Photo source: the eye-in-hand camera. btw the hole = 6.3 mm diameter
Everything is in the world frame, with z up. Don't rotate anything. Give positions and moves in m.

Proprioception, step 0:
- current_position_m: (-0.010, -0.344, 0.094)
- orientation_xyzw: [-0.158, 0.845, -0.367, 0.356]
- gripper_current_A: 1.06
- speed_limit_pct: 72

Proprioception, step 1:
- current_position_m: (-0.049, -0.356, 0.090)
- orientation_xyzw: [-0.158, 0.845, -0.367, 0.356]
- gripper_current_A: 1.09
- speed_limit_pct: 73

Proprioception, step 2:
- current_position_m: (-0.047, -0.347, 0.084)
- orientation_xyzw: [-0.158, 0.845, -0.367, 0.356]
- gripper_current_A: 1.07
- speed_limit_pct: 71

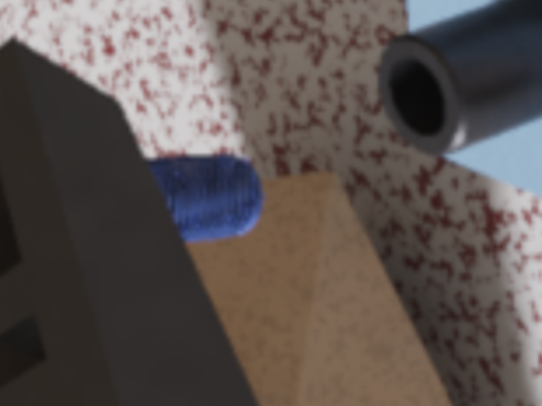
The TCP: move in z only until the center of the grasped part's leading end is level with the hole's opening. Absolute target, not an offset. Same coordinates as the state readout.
(-0.047, -0.347, 0.065)

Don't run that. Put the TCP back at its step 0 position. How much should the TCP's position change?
(0.037, 0.003, 0.010)

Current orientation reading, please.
[-0.158, 0.845, -0.367, 0.356]

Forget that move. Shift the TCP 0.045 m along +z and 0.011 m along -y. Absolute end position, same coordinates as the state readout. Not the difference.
(-0.047, -0.358, 0.129)
